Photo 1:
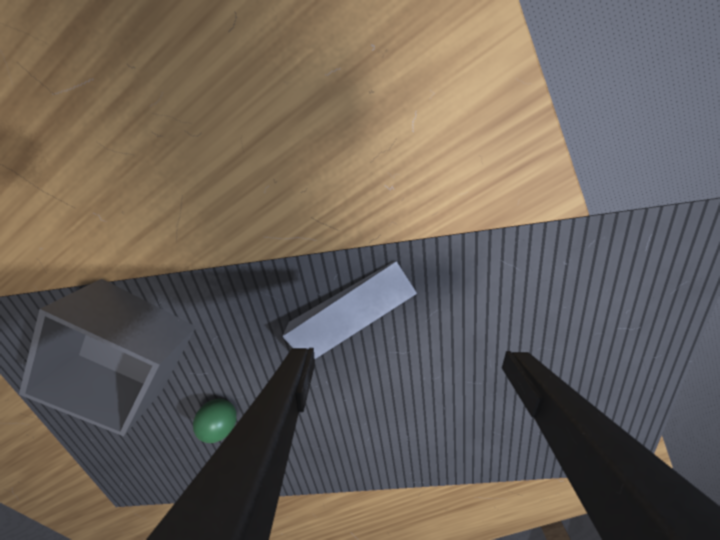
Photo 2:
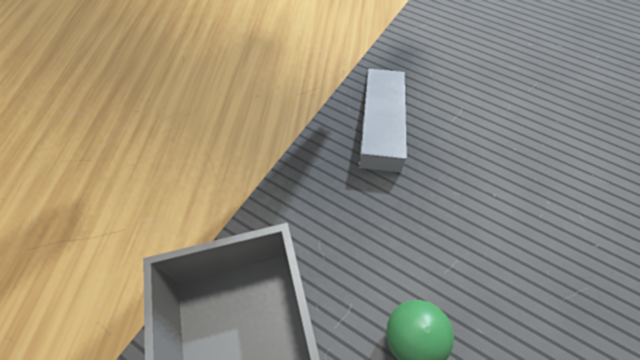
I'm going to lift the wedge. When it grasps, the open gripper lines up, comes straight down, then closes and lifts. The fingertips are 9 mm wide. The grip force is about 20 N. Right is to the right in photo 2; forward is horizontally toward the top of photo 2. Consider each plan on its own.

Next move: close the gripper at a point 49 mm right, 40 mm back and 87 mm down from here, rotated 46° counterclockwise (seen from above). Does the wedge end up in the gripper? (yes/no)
no

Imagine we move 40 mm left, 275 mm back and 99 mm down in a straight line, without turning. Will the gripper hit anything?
Yes

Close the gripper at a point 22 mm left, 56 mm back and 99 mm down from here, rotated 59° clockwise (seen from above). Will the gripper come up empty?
Yes

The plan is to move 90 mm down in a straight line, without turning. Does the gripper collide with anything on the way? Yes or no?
No

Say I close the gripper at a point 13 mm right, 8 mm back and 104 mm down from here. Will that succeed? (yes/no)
no

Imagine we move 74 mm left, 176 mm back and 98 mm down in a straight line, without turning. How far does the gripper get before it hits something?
About 164 mm

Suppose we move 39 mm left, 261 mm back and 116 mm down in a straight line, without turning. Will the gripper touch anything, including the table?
Yes

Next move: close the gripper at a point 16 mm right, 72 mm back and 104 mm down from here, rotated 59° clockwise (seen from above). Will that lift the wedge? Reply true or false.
true

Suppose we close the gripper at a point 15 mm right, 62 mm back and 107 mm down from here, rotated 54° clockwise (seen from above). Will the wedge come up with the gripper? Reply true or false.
true

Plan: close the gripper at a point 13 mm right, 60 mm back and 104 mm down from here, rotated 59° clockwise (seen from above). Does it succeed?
Yes.

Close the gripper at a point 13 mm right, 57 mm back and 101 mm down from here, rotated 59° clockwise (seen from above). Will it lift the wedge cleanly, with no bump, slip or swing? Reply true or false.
true

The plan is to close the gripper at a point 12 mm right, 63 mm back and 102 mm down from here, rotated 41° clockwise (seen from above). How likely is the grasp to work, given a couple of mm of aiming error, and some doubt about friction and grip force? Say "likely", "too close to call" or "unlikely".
likely

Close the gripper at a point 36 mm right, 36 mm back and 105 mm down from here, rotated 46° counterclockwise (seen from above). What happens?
It slips out as the fingers close.

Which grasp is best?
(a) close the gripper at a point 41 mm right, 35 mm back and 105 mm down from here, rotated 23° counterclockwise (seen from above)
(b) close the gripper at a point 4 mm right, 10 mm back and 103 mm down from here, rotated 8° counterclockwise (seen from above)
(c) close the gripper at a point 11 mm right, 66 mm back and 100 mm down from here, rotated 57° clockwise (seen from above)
(c)
